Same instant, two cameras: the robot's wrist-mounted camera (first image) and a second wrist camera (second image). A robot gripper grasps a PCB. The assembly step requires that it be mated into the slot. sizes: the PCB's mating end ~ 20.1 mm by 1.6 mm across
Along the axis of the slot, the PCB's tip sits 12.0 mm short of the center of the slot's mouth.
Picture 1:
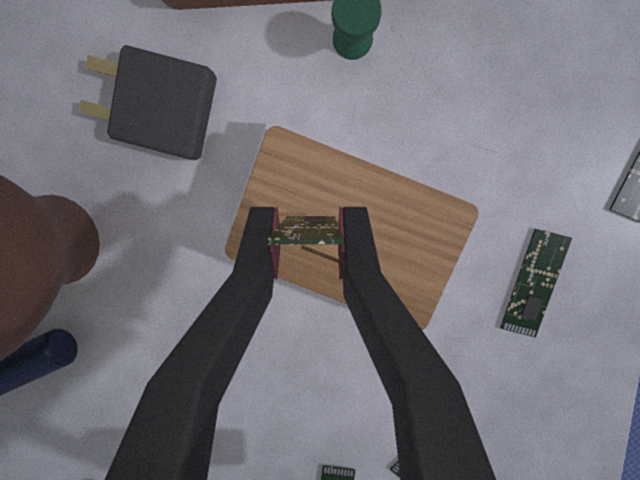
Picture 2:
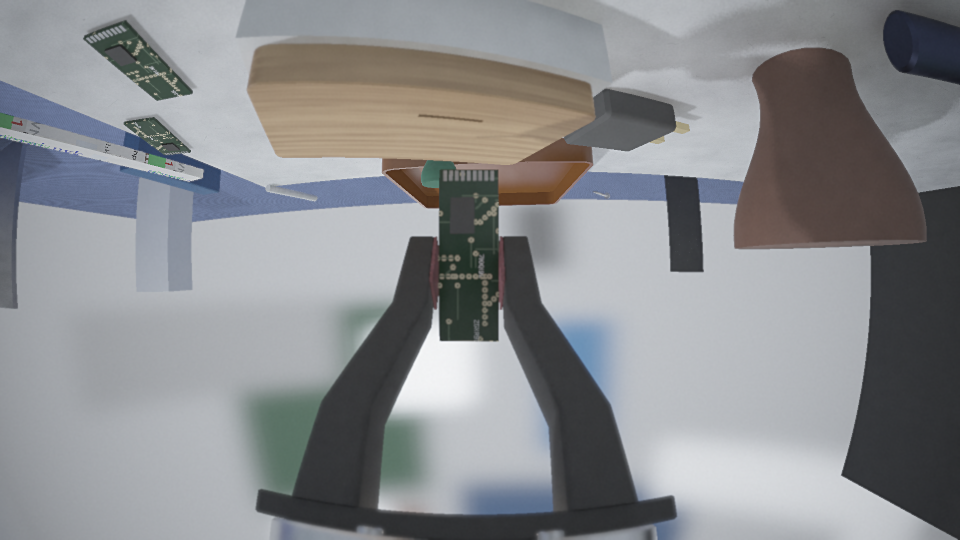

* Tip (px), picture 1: (310, 217)
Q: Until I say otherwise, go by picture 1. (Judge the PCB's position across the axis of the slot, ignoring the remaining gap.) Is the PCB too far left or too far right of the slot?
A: left
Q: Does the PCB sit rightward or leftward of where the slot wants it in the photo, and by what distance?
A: Leftward, 4 mm
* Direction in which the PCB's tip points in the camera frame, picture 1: [0.00, -0.17, 0.99]
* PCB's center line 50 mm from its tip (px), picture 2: (468, 317)
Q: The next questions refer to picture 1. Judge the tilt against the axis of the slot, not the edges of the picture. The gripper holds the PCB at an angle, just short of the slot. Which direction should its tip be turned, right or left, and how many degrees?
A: Right, 2 degrees
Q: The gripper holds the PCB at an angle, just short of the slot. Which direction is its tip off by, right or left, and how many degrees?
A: Left, 2 degrees
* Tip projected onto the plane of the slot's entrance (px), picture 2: (467, 137)
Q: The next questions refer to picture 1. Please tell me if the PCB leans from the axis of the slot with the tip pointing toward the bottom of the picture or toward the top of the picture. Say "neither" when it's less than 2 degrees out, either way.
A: neither
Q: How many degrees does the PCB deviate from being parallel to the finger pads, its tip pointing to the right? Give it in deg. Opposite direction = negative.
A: 0
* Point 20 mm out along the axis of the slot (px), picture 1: (320, 264)
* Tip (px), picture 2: (468, 169)
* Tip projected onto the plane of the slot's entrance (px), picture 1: (312, 215)
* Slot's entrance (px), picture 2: (451, 118)
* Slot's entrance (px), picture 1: (322, 254)
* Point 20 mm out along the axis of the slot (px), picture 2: (452, 181)
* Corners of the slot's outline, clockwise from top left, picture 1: (302, 244), (343, 260), (342, 264), (300, 248)
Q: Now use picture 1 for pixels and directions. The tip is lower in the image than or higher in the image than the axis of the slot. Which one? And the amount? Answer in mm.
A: Higher, 18 mm
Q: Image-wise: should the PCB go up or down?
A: Down
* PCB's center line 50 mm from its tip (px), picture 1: (306, 236)
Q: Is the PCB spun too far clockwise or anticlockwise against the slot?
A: anticlockwise
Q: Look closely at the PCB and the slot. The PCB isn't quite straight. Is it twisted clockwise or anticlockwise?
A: anticlockwise
